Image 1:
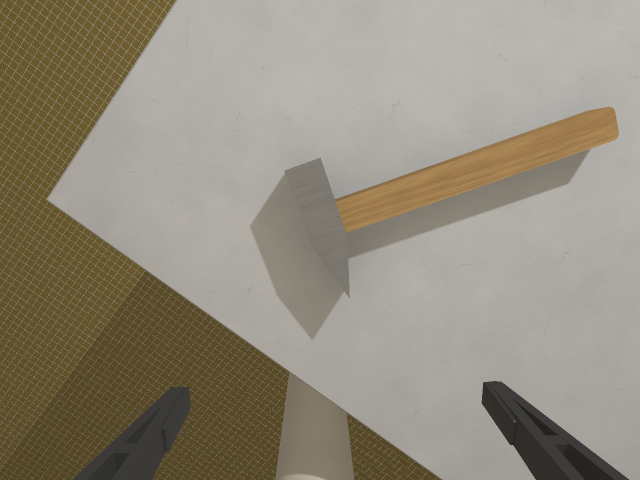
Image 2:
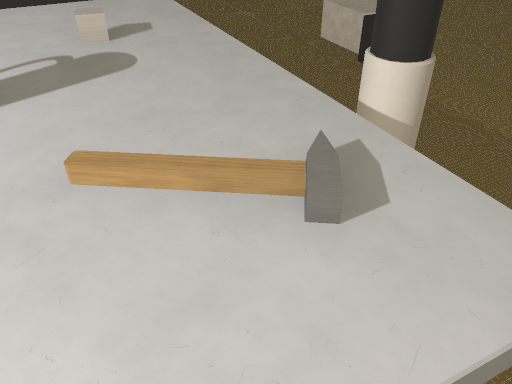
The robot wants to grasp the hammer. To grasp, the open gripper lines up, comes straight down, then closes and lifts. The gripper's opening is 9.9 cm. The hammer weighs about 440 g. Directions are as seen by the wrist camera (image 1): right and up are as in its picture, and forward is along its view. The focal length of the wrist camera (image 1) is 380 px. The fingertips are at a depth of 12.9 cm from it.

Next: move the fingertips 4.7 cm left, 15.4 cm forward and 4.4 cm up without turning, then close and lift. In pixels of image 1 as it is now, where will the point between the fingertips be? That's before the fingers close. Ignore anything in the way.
[264, 251]

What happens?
A finger hits the hammer on the way in.
